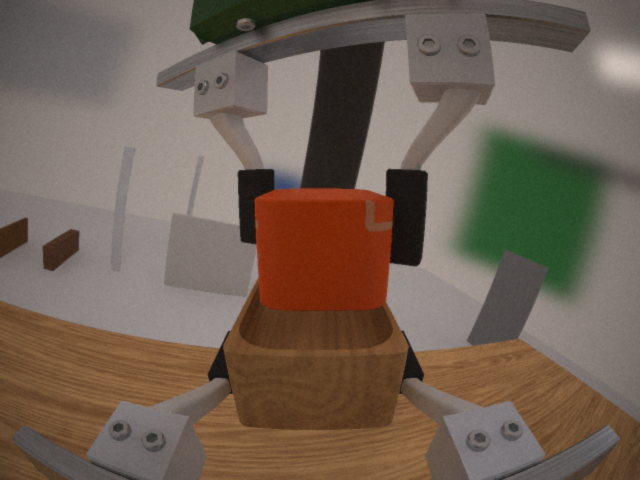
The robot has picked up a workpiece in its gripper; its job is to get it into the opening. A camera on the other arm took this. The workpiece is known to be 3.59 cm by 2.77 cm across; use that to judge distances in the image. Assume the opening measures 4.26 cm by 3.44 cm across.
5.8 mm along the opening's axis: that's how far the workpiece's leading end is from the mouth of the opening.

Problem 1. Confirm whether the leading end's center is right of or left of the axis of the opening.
Right
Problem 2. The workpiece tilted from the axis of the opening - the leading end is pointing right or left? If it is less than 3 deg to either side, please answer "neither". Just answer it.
neither
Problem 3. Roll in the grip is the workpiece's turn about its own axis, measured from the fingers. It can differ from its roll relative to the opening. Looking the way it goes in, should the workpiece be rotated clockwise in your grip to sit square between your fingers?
Yes
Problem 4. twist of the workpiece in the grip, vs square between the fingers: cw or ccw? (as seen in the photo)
ccw
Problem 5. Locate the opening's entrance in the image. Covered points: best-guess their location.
[315, 302]
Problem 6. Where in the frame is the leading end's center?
[322, 279]
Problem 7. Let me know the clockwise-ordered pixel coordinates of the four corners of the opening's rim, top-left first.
[264, 273], [367, 273], [402, 346], [229, 346]
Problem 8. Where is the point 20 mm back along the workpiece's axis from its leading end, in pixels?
[322, 201]
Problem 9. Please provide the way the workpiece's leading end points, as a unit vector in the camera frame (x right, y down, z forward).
[0.00, 0.97, 0.25]
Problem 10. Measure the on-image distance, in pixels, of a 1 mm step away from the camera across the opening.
1.7
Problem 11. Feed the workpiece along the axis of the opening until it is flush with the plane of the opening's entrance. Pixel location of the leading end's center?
[322, 299]
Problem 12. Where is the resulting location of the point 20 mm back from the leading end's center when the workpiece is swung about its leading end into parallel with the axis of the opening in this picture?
[322, 201]
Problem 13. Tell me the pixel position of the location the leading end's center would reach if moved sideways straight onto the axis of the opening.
[315, 281]
